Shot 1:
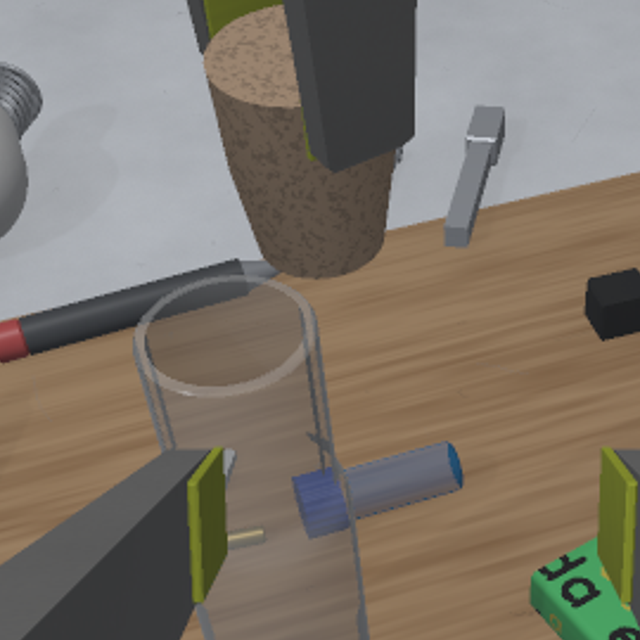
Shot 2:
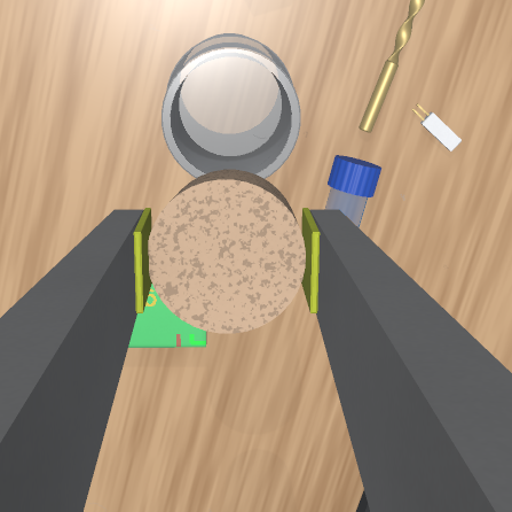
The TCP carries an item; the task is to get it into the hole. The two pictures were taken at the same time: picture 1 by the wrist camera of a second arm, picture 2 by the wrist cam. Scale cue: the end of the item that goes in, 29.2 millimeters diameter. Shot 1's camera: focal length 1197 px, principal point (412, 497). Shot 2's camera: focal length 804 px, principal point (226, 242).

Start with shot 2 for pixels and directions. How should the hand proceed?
Swing the item's rear end 2.7° to the right, pivoting on its leading end. Move the item 0.5 mm to the left and 22.3 mm toward the top of the picture. Then push it straight in.
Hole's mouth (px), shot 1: (224, 331)
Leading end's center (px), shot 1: (321, 237)
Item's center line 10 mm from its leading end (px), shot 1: (316, 192)
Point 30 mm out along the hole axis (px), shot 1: (195, 193)
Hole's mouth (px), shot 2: (231, 119)
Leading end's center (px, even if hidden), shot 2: (233, 218)
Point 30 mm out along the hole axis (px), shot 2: (231, 134)
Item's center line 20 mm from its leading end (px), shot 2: (229, 237)
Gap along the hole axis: 11.2 mm
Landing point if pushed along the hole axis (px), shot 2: (233, 208)
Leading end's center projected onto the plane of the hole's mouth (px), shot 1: (327, 285)
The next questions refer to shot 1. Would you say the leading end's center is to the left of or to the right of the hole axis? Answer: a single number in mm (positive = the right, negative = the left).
20.4
